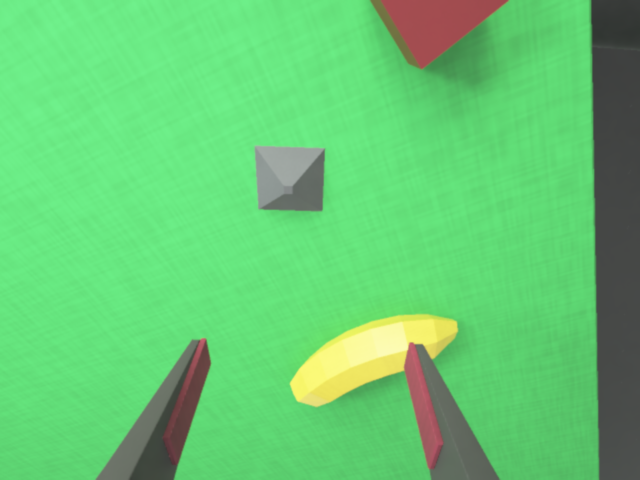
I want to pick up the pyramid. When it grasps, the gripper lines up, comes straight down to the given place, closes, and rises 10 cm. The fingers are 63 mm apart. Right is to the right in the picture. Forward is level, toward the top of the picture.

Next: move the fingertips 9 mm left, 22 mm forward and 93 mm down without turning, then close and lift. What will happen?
It slips out of the fingers as they lift.

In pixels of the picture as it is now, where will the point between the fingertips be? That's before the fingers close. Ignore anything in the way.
(295, 181)
